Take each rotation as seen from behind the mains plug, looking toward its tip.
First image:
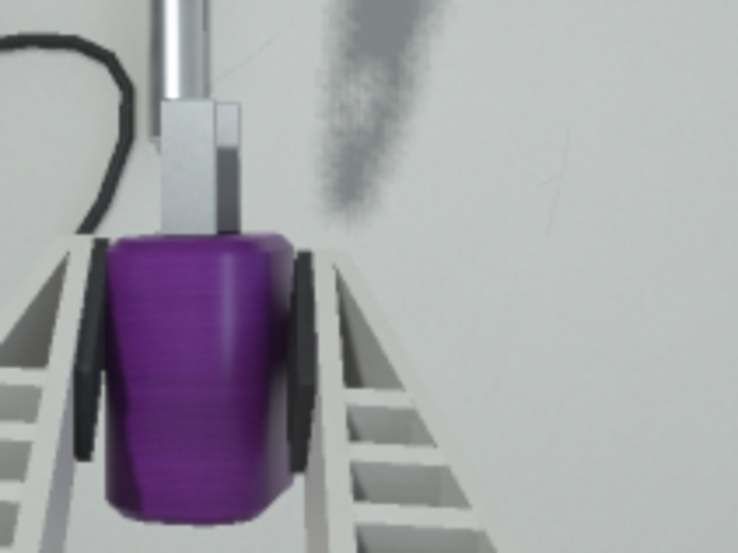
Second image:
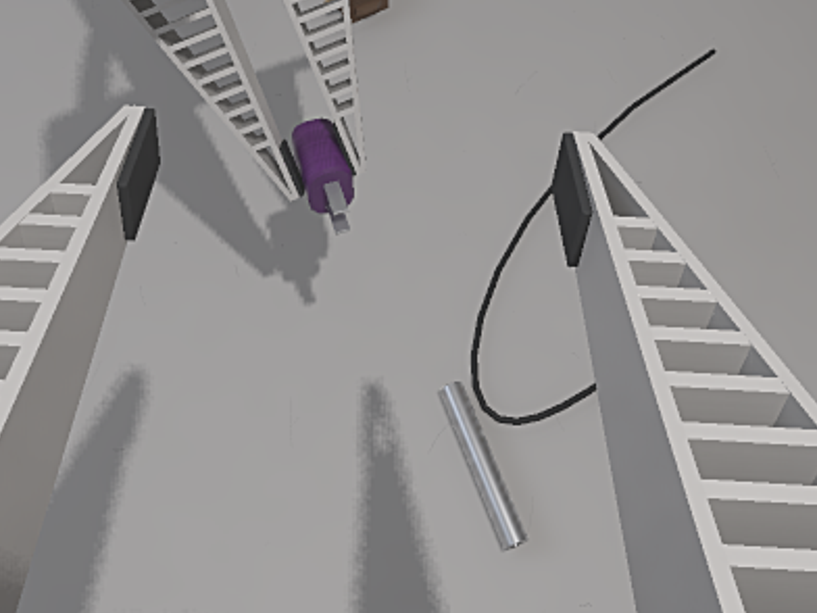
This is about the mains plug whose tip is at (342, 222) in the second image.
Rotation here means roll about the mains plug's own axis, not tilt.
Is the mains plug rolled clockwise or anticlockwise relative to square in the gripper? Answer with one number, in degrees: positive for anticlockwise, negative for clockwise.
15
